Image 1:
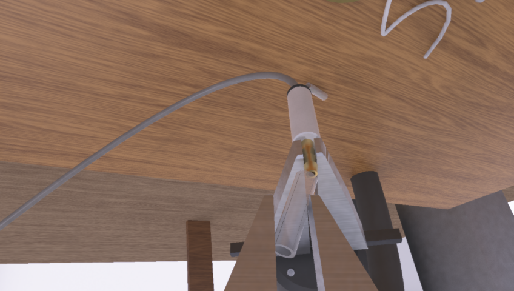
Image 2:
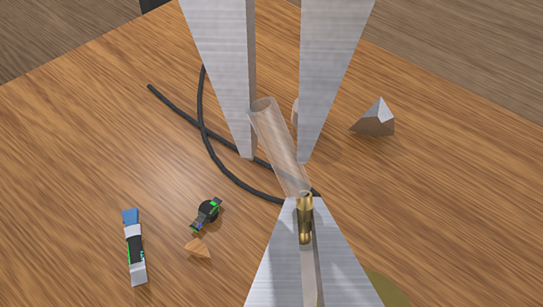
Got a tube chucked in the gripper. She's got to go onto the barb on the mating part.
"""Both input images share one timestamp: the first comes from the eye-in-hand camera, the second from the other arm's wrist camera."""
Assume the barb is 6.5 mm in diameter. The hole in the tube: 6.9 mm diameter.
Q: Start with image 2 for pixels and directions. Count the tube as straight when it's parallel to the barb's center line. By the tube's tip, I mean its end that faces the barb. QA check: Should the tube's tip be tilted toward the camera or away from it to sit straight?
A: The tip should be tilted 8.7° toward the camera.
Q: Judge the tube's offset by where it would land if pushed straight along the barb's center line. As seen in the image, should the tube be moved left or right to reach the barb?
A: Right
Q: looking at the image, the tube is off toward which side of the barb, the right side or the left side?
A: the left side
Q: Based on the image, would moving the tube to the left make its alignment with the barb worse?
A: Yes
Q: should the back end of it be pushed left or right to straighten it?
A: right
